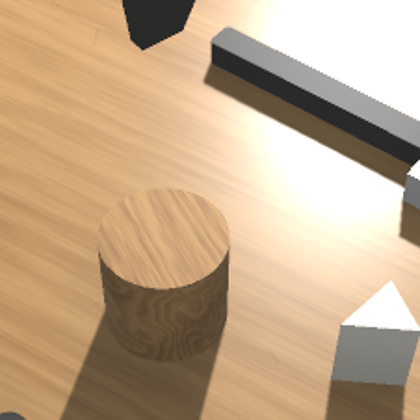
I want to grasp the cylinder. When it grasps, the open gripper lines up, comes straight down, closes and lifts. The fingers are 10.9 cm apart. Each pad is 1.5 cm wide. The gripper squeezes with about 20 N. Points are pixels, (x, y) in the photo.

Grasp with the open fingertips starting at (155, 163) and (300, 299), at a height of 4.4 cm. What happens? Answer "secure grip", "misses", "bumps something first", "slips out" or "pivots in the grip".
slips out
